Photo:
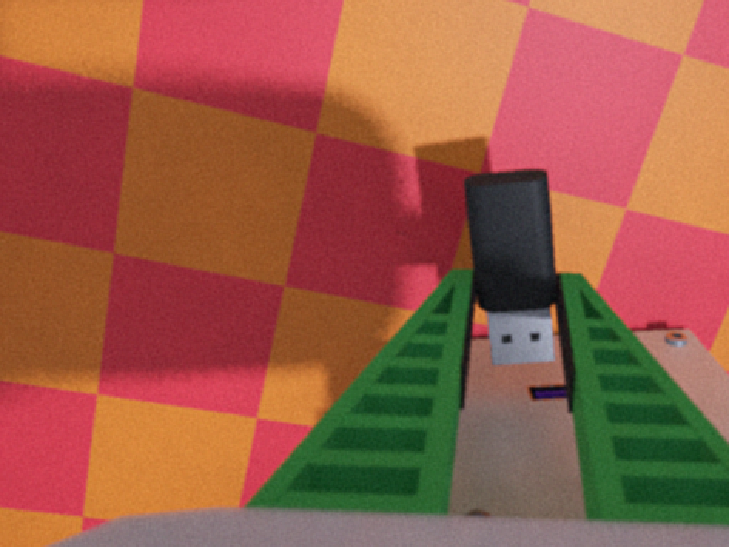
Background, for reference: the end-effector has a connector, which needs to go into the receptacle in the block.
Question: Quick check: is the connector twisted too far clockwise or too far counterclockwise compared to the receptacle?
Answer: clockwise
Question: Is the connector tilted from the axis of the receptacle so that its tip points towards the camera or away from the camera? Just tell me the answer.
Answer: away
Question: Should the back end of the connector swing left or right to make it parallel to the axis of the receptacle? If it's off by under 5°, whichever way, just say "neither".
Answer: right
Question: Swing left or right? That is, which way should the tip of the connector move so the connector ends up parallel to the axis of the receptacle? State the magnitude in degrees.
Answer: left, 8°
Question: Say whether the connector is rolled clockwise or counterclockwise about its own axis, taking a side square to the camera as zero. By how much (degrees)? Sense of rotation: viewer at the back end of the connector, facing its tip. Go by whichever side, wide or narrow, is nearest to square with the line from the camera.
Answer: clockwise, 2°
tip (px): (523, 357)
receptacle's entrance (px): (560, 391)
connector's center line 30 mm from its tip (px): (509, 211)
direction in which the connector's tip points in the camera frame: [0.10, 0.90, 0.42]
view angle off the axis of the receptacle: 58°
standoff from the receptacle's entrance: 7.7 mm
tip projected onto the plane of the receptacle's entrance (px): (521, 391)
